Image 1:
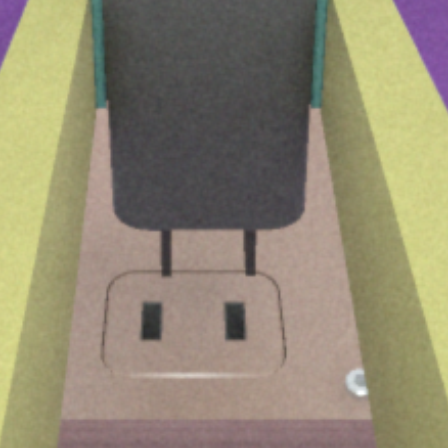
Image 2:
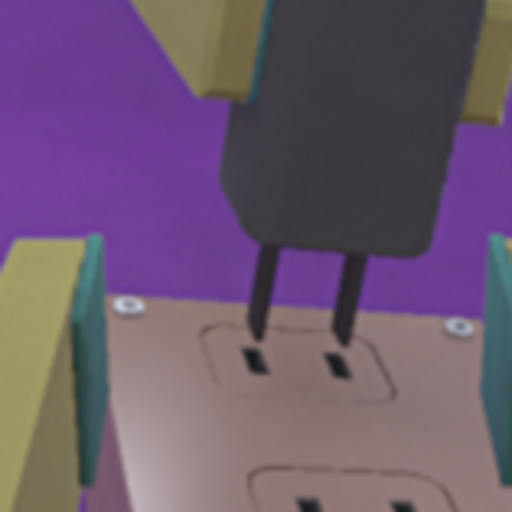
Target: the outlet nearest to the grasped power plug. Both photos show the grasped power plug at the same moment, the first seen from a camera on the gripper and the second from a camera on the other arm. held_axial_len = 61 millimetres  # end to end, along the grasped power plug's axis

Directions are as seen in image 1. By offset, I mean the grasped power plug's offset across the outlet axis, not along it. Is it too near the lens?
No

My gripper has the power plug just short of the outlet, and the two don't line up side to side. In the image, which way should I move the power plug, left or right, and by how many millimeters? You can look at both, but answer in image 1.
Left, 2 mm

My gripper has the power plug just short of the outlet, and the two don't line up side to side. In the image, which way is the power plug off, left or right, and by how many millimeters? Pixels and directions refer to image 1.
Right, 2 mm

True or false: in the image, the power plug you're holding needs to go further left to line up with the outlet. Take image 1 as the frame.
True

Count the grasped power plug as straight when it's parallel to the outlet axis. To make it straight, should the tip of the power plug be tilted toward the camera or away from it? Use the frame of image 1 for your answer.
The tip should be tilted 2° toward the camera.

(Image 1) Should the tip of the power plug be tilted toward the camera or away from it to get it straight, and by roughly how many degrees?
Toward the camera, 2°
